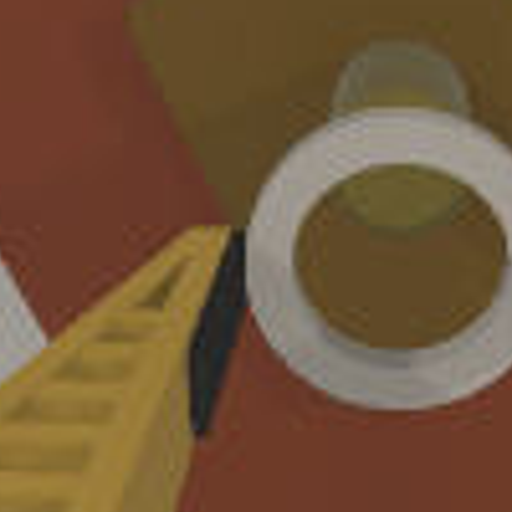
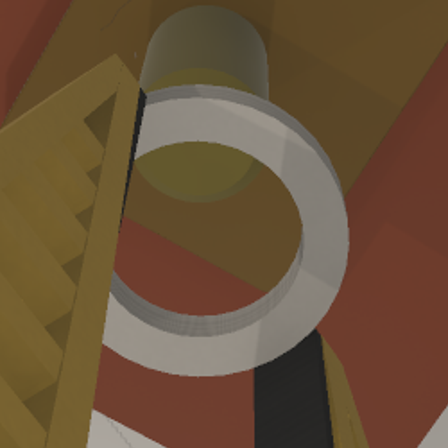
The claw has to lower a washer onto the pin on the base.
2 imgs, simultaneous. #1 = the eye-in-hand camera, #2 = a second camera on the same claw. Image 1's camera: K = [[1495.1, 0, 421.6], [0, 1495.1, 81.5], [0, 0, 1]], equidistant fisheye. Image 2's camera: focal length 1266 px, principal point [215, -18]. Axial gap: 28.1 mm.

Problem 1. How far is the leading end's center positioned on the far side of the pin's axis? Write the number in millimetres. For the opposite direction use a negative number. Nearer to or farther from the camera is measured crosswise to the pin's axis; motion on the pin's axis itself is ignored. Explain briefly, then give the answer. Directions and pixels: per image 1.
Image 1: leading end at [400, 253], pin at [399, 169]
Image 2: leading end at [199, 222], pin at [198, 141]
Let g be the gap along the axis, d the offset away from image 1's camera, and s the offset to the right in image 1
s ≈ 0.1 mm
In image 1 it looks 9.4 mm out along the axis: 0.28 g + 0.96 d = 9.4
In image 2 it looks 9.3 mm out along the axis: 0.37 g - 0.59 d - 0.72 s = 9.3
Solving: g = 27.9 mm, d = 1.6 mm
Answer: +1.6
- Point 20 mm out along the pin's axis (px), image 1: [399, 217]
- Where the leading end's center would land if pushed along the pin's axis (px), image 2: [207, 135]
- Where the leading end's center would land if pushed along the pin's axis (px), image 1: [400, 180]
